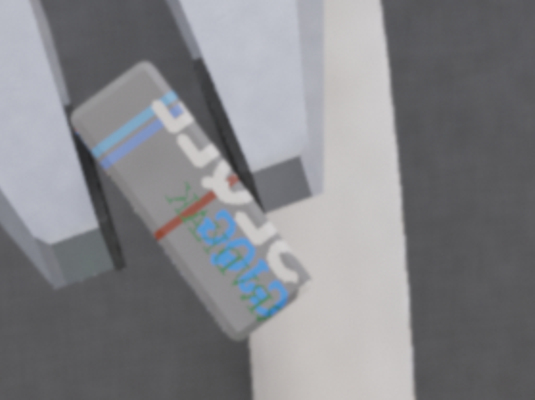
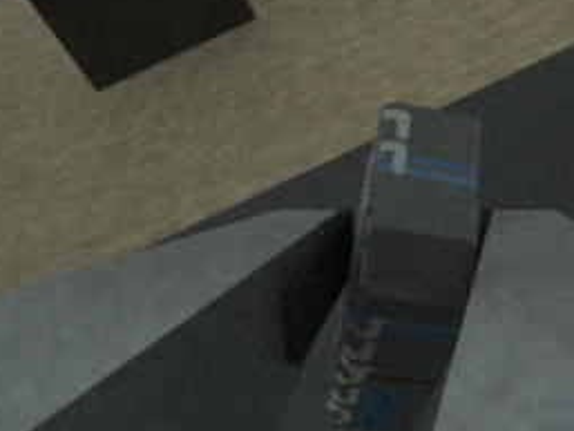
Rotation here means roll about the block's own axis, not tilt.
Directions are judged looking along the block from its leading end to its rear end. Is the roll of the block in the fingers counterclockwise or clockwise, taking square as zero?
Counterclockwise
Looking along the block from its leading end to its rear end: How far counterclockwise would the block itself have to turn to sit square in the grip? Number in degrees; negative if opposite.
-17
